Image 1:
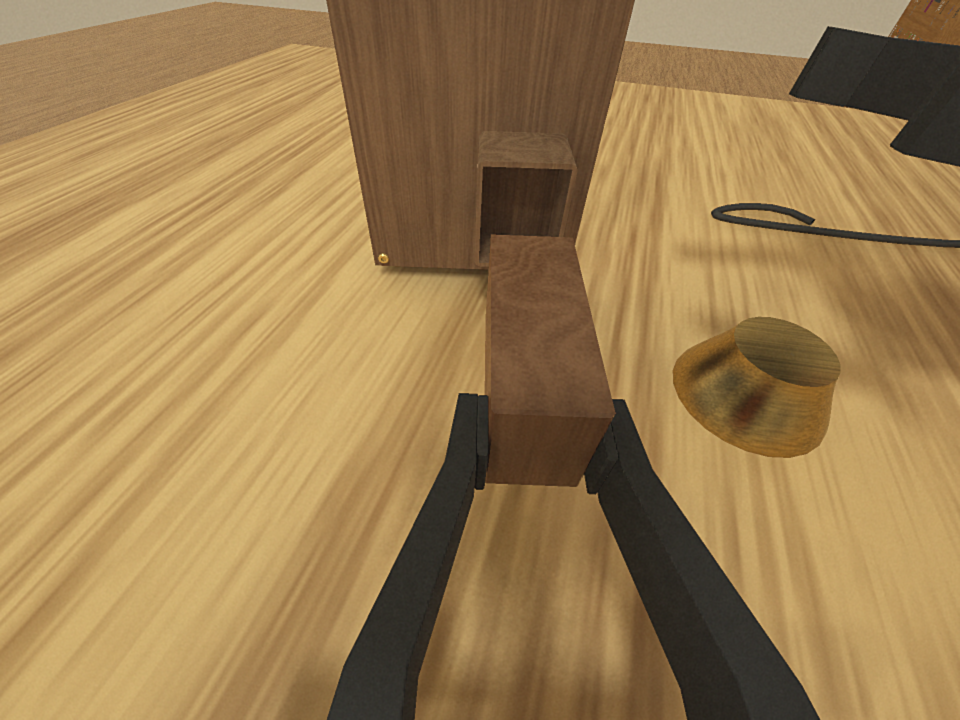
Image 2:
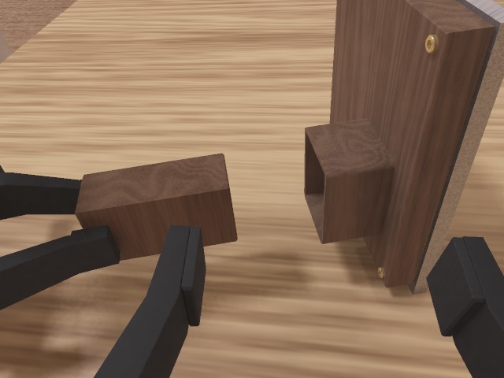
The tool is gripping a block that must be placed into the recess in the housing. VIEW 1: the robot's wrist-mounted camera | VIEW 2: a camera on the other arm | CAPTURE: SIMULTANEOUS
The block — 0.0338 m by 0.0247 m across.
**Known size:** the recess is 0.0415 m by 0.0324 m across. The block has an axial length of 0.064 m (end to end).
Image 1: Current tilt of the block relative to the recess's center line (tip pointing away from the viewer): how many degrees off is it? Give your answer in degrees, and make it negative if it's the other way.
0
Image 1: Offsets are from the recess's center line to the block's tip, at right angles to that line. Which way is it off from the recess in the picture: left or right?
Left
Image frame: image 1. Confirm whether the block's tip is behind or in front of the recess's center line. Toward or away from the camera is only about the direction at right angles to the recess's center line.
In front
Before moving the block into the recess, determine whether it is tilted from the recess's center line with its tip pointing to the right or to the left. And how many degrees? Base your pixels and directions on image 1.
0°
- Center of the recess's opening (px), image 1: (521,220)
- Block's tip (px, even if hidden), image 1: (524,279)
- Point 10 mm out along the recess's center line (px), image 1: (522,234)
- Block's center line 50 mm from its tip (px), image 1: (536,402)
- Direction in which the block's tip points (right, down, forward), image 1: [0.03, -0.75, 0.66]
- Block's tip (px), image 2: (231,197)
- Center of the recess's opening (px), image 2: (313,186)
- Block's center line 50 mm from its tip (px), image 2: (123,214)
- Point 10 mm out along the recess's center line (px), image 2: (292,189)
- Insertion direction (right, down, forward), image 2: [0.99, -0.16, 0.06]
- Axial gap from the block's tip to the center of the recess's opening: 39.1 mm
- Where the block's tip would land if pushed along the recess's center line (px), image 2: (313,184)
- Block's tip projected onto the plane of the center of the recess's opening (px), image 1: (519,218)
